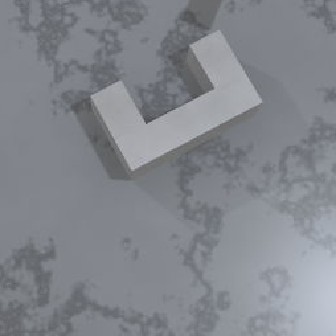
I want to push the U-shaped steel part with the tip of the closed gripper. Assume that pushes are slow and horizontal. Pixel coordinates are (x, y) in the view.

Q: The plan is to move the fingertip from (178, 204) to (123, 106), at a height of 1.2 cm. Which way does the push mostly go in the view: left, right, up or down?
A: up

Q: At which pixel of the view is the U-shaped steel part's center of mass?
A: (178, 112)

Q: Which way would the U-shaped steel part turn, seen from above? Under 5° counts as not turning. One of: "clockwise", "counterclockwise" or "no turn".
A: clockwise
